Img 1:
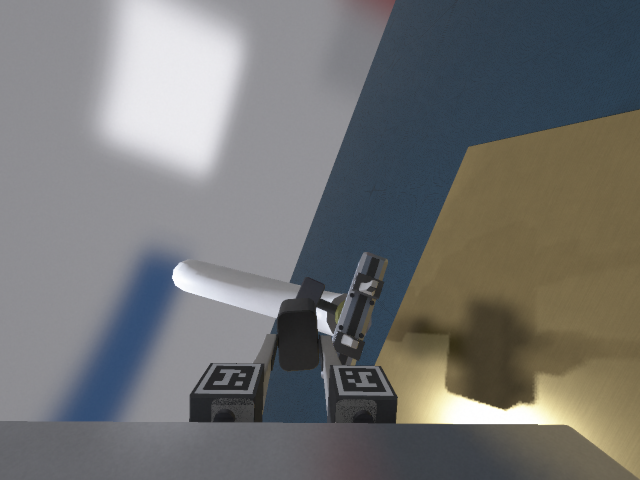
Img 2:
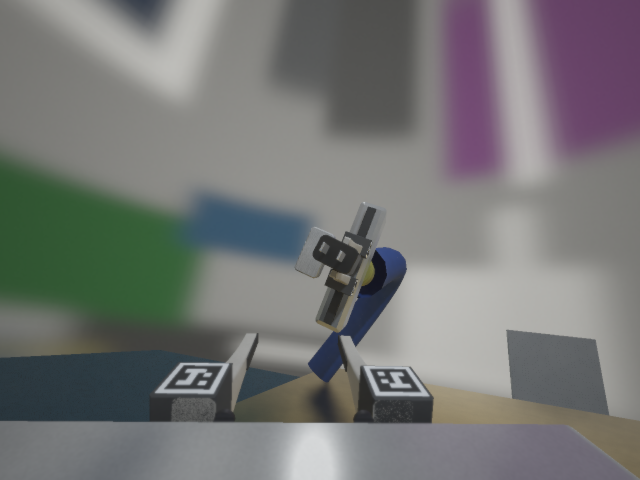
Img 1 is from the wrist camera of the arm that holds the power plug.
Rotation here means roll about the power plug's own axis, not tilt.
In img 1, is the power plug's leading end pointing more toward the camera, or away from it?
away

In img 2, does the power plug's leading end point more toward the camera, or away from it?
toward

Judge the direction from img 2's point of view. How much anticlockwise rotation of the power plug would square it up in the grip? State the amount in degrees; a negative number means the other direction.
6

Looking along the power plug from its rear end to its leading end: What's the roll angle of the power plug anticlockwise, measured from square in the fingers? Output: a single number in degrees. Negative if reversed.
6
